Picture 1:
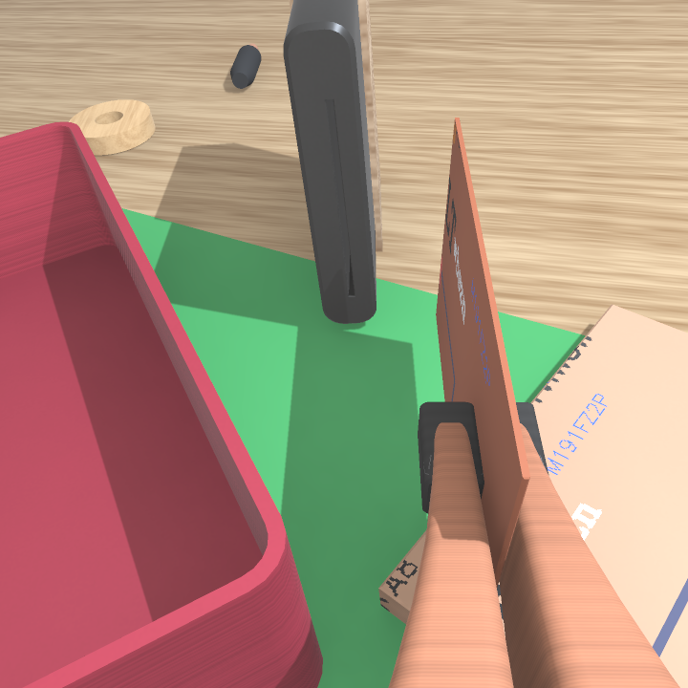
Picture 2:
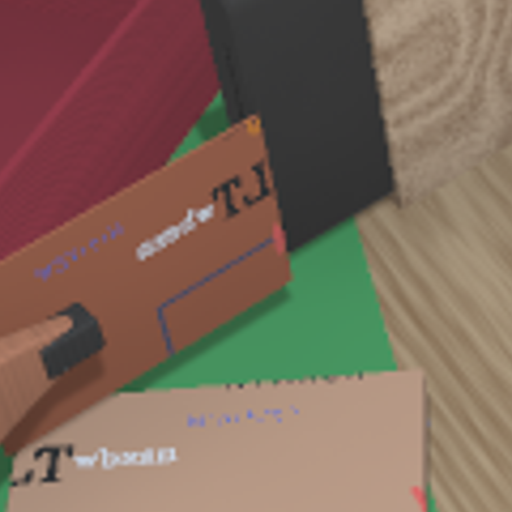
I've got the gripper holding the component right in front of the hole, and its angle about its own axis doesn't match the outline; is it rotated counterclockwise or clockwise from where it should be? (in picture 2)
It's rotated 4° clockwise from where it should be.

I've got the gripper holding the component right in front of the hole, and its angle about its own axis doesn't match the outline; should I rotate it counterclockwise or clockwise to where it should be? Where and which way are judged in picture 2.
Rotate it 4° counterclockwise.

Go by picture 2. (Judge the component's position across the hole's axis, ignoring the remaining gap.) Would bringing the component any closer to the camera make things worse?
Yes

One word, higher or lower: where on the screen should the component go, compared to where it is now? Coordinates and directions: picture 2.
higher
